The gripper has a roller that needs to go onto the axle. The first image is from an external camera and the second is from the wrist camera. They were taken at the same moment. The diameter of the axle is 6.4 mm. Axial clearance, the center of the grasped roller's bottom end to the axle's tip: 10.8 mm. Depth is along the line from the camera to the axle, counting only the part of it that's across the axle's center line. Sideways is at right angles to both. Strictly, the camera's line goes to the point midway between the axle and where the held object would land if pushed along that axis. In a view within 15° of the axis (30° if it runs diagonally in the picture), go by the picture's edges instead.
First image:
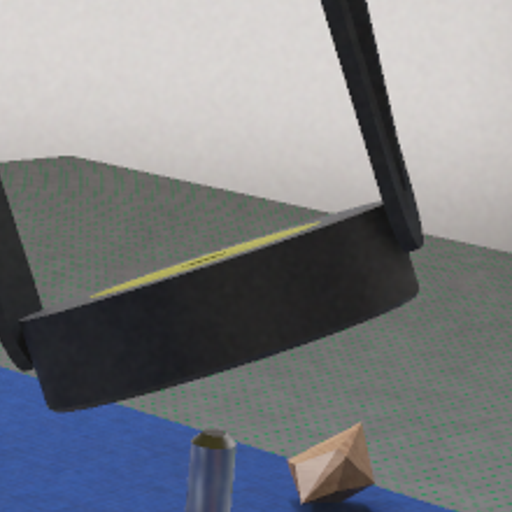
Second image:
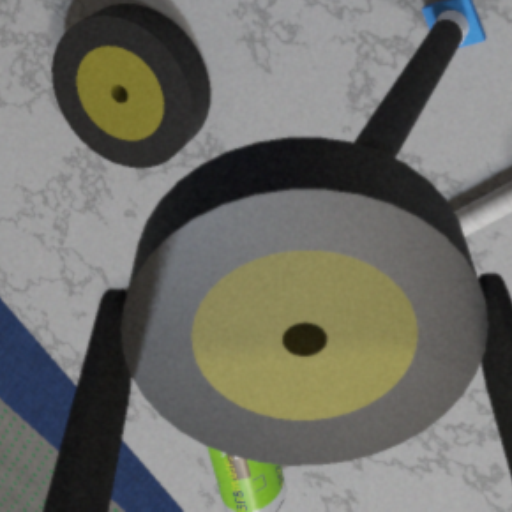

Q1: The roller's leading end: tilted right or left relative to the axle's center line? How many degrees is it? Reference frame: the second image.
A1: left, 23°
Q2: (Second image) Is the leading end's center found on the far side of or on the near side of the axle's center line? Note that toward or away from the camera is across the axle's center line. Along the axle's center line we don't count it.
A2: far side
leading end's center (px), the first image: (233, 352)
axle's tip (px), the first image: (214, 432)
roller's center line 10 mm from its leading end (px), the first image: (211, 284)
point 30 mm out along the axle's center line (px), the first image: (232, 219)
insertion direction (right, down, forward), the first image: [-0.06, 0.95, 0.30]
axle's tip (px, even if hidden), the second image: (331, 220)
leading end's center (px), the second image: (301, 274)
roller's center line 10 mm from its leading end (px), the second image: (303, 321)
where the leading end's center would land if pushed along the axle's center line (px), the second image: (324, 236)
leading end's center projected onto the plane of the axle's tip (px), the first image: (227, 427)
